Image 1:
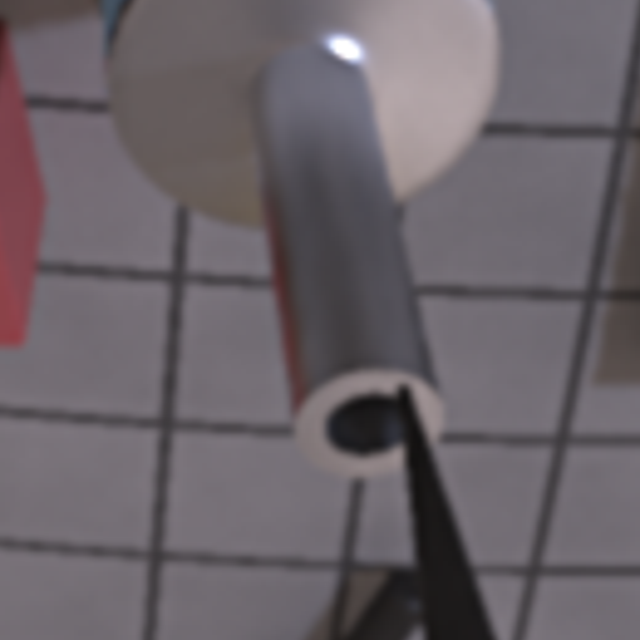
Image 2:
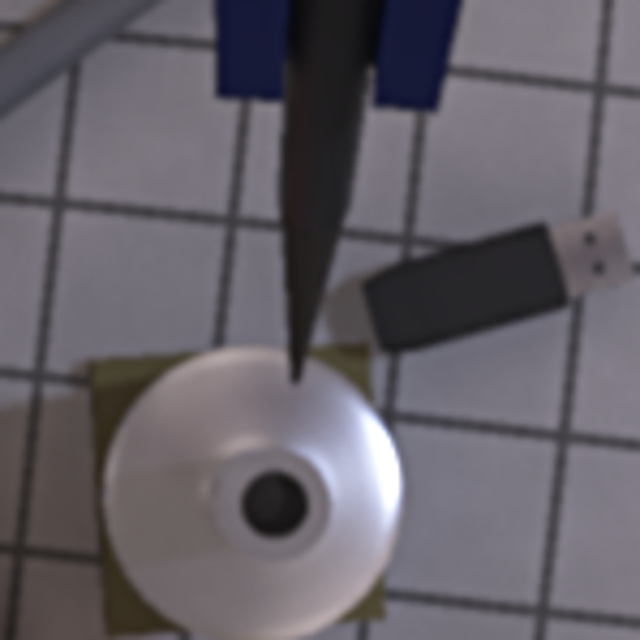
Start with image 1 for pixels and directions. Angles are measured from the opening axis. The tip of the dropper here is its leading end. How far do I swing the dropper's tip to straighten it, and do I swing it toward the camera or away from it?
15°, toward the camera
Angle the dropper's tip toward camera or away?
toward
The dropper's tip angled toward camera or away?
away
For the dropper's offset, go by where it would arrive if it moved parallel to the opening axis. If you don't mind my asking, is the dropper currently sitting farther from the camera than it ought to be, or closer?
closer
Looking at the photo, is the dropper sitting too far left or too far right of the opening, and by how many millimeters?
Too far right, 3.4 mm
